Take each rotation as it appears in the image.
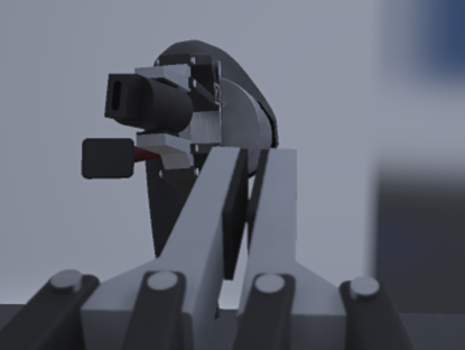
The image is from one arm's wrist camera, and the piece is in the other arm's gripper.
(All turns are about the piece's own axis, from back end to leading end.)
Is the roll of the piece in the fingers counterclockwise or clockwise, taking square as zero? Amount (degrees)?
Clockwise, 7°

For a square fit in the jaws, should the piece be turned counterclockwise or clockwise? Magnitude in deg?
Counterclockwise, 7°
